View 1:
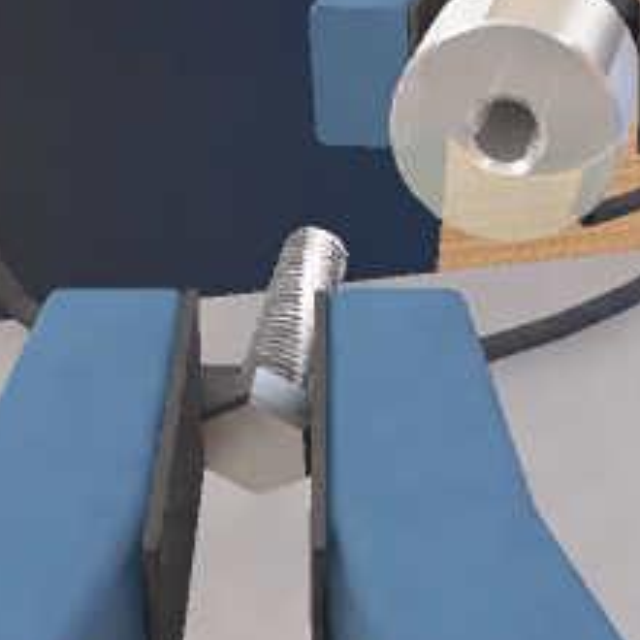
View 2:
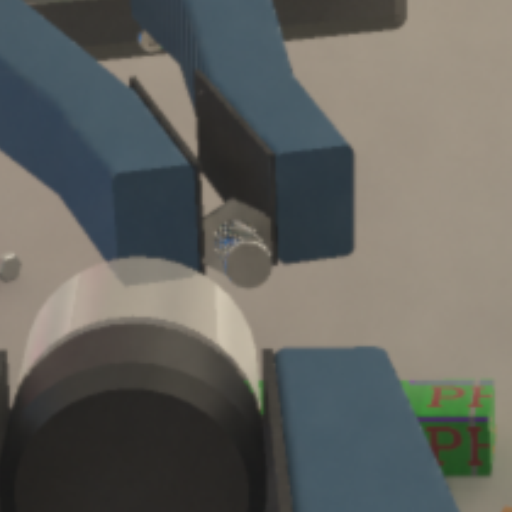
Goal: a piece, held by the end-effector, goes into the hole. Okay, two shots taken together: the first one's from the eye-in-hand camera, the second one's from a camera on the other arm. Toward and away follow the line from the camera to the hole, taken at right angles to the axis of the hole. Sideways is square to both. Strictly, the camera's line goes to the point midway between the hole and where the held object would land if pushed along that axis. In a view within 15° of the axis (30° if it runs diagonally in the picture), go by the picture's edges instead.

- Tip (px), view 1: x=315, y=253
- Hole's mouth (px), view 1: x=504, y=134
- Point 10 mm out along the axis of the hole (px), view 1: x=484, y=179
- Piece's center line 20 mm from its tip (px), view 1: x=261, y=424
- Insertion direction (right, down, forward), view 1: [0.22, -0.48, 0.85]
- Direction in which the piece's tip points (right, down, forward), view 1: [0.17, -0.64, 0.75]
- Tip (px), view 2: x=248, y=265
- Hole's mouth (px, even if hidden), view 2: x=141, y=365
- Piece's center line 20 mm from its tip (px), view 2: x=235, y=240
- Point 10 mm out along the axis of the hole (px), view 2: x=144, y=324
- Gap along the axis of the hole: 26.2 mm
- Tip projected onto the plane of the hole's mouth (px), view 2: x=257, y=362
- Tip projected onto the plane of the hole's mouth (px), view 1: x=387, y=129
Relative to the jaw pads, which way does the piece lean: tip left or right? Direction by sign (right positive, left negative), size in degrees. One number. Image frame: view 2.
-10
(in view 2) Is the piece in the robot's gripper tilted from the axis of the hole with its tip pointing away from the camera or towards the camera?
Towards
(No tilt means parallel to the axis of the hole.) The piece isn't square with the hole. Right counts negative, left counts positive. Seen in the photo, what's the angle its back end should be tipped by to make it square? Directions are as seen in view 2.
-2°
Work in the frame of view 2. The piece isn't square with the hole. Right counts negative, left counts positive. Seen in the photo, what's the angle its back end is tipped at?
2°
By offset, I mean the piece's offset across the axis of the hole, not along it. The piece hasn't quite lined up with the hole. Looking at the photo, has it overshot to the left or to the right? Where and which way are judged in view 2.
It has overshot to the right.
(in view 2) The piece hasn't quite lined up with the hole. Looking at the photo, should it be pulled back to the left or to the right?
It should be pulled back to the left.
